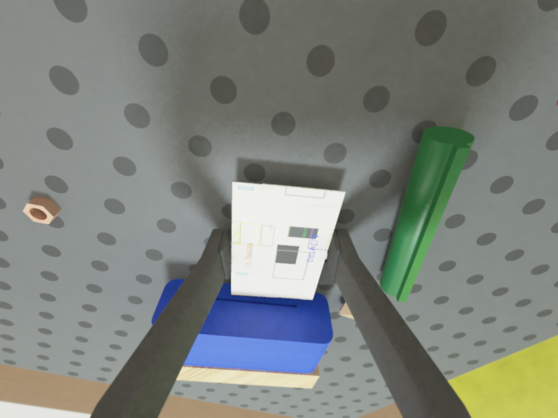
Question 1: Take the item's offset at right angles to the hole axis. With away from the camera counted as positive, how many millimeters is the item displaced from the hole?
1.6 mm

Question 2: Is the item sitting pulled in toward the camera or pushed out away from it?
Pushed out away from the camera, 1.6 mm.

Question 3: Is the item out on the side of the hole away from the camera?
Yes

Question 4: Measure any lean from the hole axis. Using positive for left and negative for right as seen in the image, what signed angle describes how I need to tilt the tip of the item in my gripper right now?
3°

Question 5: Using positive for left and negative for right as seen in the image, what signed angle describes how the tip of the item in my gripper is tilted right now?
-3°

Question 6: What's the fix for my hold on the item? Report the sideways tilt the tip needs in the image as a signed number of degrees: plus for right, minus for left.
-3°

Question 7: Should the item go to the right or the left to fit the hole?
It should go to the left.

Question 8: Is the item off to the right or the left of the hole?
It's off to the right.
